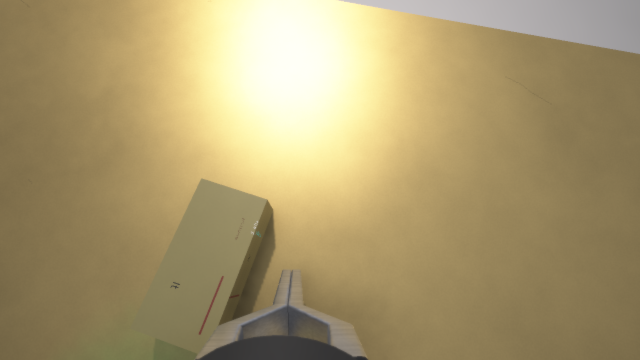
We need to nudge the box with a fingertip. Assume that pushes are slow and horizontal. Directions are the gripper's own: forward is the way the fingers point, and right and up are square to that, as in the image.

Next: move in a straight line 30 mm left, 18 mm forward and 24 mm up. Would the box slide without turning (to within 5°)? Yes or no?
No
